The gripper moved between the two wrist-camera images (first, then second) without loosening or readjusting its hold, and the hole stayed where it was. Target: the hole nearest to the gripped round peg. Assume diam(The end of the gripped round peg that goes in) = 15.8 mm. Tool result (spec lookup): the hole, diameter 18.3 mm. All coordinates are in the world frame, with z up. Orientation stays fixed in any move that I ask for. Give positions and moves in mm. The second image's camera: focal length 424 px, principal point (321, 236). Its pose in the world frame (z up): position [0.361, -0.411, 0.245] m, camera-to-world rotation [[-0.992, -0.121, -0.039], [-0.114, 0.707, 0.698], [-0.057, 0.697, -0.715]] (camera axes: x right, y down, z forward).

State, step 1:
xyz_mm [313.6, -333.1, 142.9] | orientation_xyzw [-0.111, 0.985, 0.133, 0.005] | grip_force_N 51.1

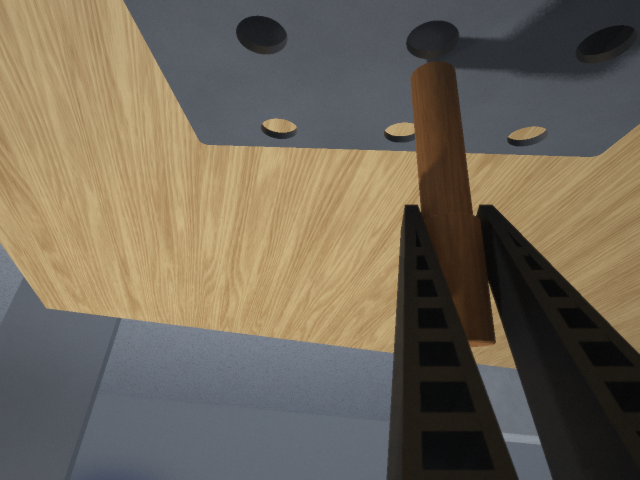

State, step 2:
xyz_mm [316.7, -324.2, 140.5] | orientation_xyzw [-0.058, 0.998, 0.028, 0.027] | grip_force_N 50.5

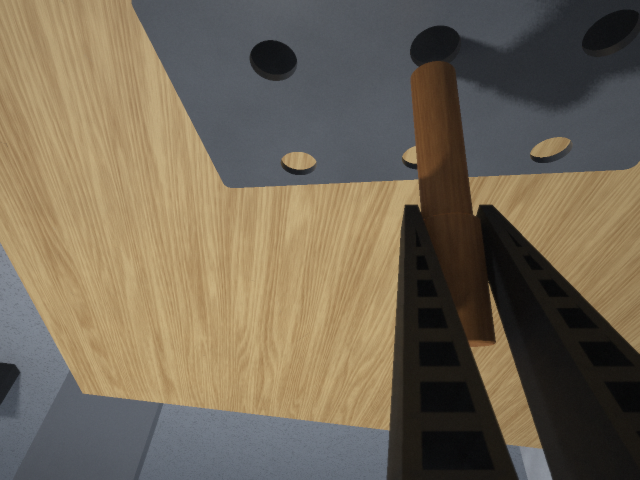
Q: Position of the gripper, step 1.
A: [313.6, -333.1, 142.9]
